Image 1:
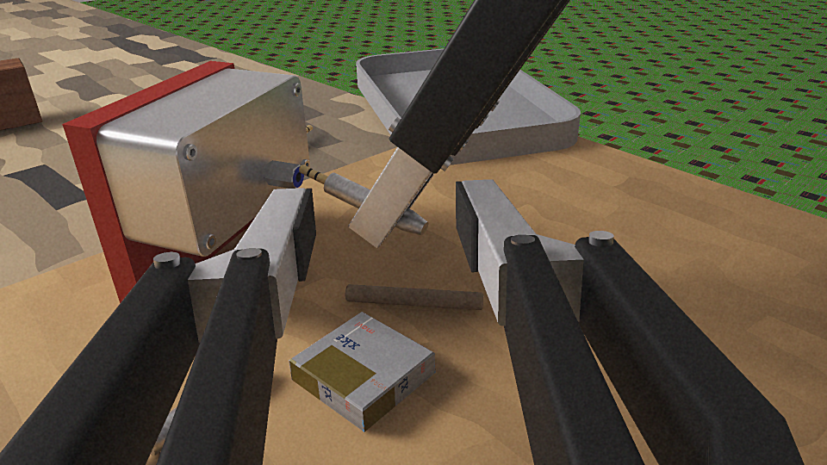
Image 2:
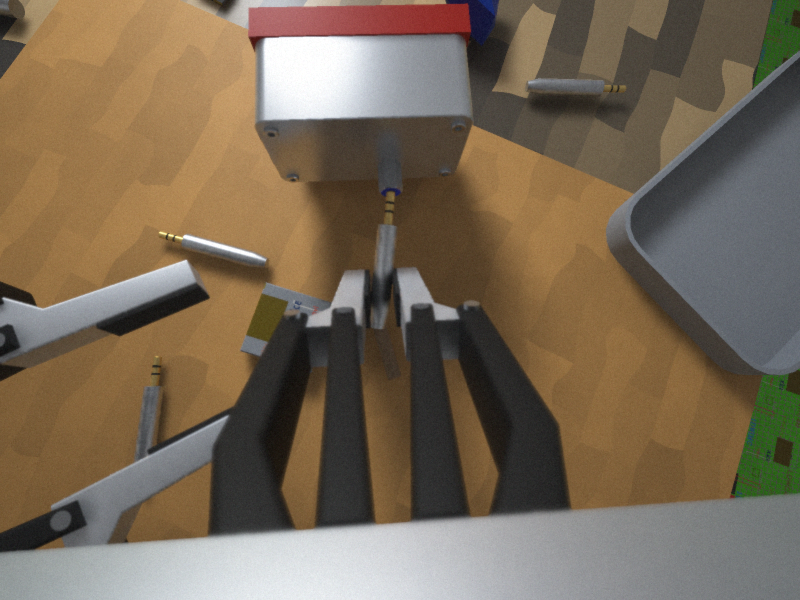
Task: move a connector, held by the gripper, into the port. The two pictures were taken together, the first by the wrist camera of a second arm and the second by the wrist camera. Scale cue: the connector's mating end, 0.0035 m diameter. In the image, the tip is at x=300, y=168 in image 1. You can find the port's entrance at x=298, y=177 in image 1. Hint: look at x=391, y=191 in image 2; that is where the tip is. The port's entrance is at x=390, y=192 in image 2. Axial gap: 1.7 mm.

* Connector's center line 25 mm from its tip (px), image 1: x=354, y=194
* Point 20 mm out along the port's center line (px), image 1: x=344, y=184
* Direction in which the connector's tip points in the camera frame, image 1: [-0.85, -0.42, 0.31]
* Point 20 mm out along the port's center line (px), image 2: x=393, y=238
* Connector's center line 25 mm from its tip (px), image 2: x=385, y=253
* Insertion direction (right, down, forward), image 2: [-0.06, -0.98, 0.18]
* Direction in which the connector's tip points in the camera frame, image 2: [0.10, -0.99, -0.03]
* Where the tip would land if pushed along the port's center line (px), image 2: x=390, y=188
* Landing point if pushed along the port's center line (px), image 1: x=297, y=167
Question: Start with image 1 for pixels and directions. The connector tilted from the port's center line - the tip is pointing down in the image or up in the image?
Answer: Up
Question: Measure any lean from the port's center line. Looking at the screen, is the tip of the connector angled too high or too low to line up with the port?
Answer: Too high
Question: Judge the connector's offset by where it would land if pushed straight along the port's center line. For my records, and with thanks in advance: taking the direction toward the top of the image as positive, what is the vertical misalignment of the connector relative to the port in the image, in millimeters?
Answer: +4 mm
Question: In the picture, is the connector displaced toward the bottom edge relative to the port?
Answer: No
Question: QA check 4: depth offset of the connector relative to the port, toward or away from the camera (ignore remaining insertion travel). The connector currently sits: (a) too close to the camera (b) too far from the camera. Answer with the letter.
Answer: a
